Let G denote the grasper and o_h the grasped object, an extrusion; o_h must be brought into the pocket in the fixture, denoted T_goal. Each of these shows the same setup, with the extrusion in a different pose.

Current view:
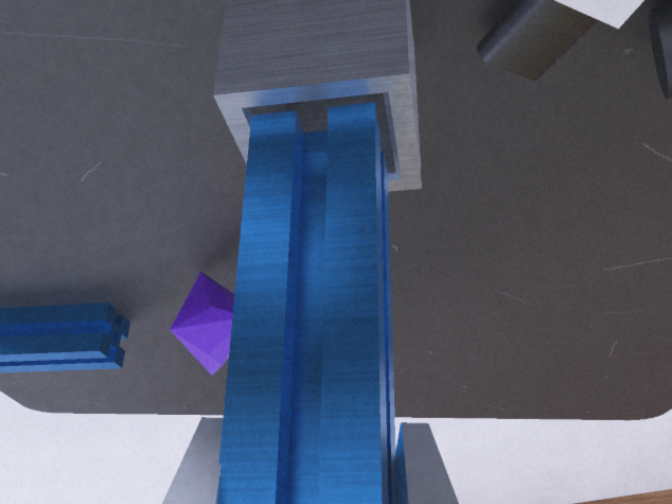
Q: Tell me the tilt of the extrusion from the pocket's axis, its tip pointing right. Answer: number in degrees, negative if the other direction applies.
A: 0
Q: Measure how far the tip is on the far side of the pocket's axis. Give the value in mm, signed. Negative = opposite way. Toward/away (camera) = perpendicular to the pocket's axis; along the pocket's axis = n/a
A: 0
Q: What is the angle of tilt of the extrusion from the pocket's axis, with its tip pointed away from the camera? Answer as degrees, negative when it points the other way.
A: 0
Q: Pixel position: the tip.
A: (323, 147)
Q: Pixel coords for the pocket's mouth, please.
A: (327, 146)

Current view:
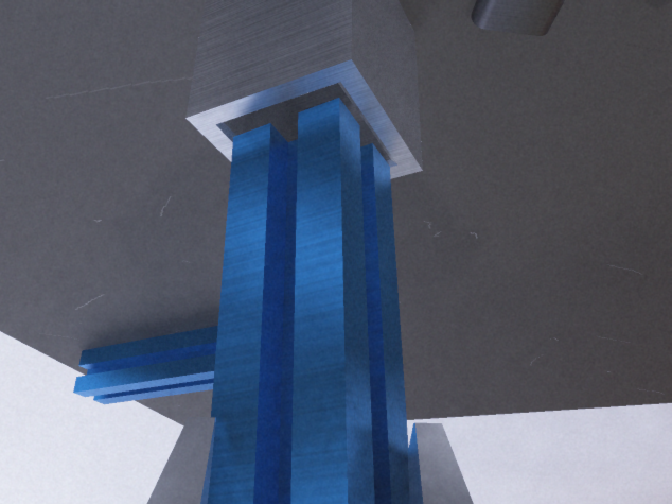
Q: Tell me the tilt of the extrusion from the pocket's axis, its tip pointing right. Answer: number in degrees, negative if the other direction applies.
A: -2
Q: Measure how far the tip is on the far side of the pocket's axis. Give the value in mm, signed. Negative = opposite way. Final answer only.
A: 0
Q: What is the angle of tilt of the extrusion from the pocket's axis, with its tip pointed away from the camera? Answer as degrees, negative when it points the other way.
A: 1
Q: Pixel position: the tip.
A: (314, 152)
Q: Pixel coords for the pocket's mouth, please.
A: (310, 145)

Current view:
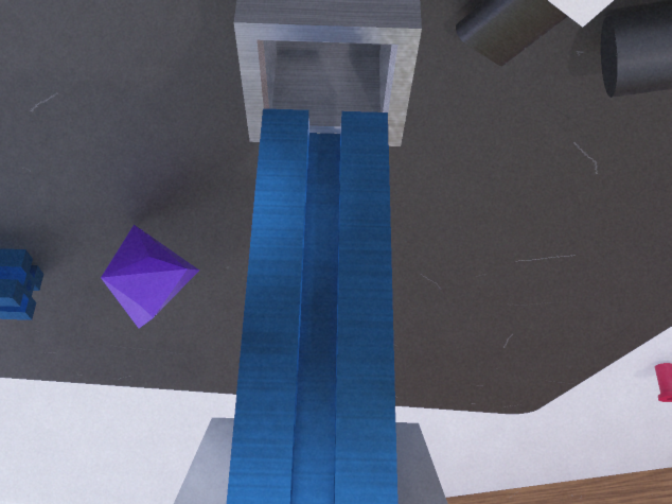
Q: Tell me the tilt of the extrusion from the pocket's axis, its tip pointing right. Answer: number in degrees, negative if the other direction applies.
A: 0
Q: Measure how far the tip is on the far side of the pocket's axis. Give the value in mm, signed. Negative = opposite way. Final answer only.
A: 0
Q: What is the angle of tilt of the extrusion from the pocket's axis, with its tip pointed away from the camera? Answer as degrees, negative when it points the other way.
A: 0
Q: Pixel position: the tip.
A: (324, 149)
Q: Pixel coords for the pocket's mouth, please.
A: (326, 91)

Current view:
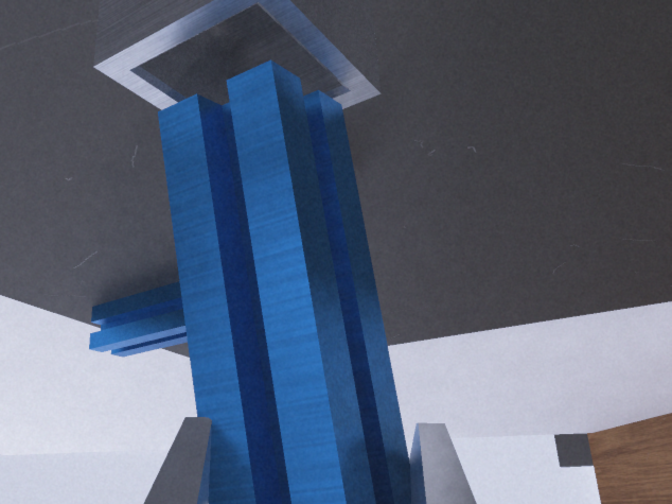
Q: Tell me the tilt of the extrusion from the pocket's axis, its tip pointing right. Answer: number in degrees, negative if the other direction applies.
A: -8
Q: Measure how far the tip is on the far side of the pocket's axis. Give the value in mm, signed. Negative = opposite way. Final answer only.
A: 2
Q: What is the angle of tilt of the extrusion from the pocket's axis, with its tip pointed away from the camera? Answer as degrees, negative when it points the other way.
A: -9
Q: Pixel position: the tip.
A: (253, 108)
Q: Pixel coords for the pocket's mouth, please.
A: (244, 80)

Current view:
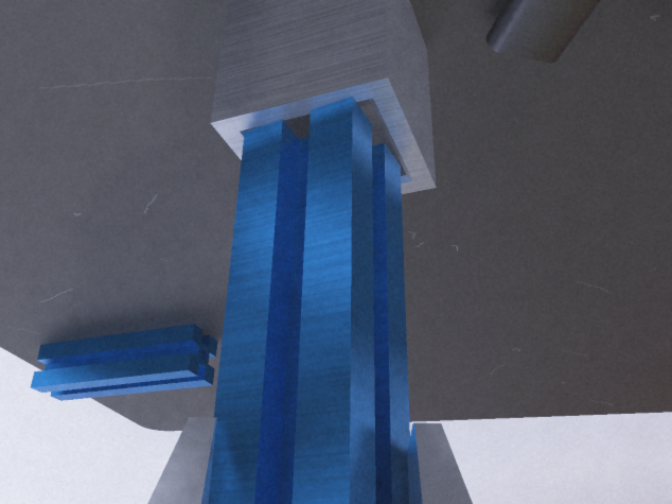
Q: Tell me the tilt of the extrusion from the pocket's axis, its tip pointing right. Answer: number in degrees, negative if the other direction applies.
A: 0
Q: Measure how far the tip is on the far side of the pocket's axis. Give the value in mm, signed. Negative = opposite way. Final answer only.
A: -2
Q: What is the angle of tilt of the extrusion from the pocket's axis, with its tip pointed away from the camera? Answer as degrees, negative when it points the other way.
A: 0
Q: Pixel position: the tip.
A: (324, 149)
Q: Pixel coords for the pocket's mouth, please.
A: (330, 157)

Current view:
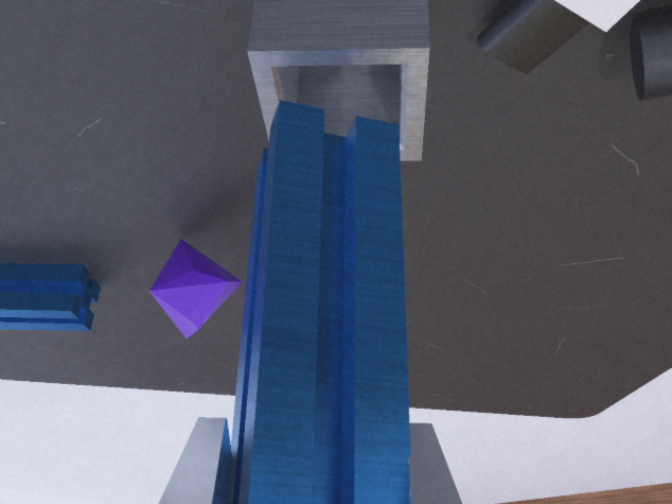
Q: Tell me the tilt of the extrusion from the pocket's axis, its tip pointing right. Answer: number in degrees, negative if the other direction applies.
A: -1
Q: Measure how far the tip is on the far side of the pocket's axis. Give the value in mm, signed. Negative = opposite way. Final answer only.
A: -4
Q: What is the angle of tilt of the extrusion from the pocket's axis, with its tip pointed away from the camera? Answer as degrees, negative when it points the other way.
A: 0
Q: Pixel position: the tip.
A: (323, 149)
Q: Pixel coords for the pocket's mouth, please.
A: (342, 111)

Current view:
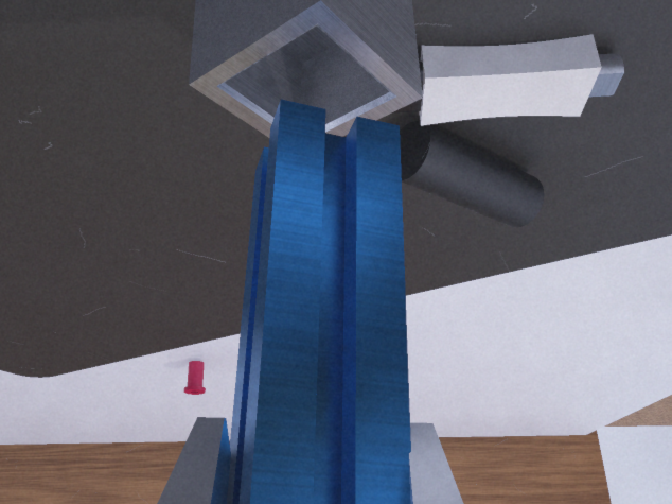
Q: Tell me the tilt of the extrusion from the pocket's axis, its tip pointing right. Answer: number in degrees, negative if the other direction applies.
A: 3
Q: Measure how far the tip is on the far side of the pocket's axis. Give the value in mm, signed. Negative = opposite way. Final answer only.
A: -2
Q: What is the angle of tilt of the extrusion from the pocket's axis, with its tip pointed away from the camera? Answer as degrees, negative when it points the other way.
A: 3
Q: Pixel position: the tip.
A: (323, 149)
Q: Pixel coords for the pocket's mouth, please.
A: (308, 91)

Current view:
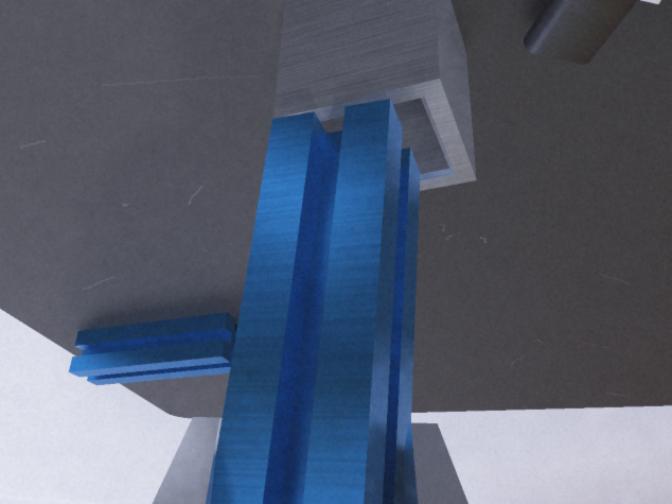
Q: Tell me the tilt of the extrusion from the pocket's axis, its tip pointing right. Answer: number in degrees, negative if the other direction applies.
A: 3
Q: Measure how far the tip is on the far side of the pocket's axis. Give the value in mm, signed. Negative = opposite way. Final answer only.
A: -11
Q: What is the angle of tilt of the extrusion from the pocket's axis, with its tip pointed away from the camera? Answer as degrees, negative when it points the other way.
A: -1
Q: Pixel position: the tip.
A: (349, 146)
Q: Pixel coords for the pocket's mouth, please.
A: (380, 151)
